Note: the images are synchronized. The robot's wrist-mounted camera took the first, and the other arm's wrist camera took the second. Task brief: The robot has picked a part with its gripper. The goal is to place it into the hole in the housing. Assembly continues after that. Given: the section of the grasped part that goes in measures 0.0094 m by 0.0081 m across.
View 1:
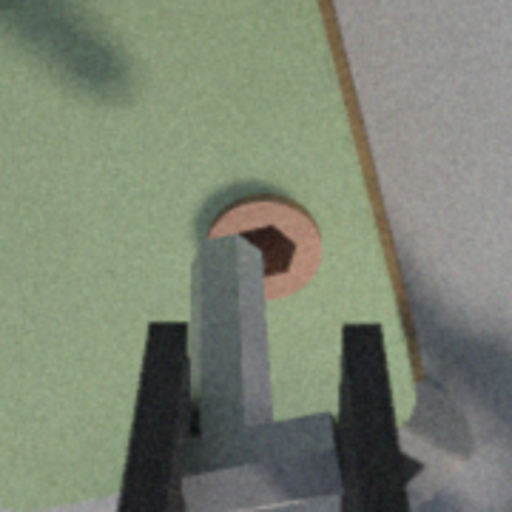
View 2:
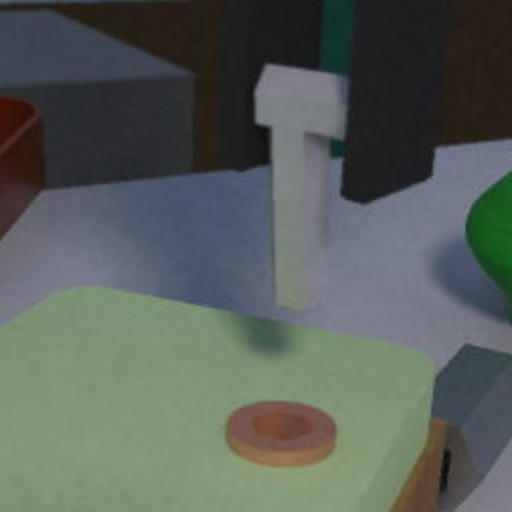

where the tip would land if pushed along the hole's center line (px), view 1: (230, 192)
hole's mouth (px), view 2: (282, 425)
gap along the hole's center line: 16.8 mm
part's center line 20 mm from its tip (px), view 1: (230, 378)
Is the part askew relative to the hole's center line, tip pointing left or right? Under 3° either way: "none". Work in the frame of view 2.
right
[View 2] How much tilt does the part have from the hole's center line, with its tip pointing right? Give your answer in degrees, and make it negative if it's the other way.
4
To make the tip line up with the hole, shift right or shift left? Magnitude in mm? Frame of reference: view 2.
1.6 mm left
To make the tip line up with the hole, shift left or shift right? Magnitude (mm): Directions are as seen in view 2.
1.6 mm left
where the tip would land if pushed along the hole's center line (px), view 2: (293, 394)
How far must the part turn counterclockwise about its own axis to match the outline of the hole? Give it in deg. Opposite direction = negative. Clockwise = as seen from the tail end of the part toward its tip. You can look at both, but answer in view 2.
2
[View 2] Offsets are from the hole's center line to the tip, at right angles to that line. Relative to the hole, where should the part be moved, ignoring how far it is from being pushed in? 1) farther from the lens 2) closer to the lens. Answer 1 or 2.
2
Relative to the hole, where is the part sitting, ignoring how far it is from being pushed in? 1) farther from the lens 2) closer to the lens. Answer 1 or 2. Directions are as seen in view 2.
1
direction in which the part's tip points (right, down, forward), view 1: [-0.07, -0.64, 0.77]
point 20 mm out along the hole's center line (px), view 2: (289, 305)
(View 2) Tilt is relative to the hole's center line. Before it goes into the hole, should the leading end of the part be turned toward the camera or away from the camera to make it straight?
toward
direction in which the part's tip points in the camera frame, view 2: [-0.01, 0.79, 0.61]
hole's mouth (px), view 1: (264, 252)
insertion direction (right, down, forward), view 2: [-0.07, 0.89, 0.44]
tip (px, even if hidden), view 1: (226, 256)
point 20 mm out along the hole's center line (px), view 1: (263, 335)
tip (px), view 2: (300, 297)
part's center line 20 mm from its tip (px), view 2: (299, 182)
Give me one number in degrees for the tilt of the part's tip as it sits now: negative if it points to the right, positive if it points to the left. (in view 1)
+4°
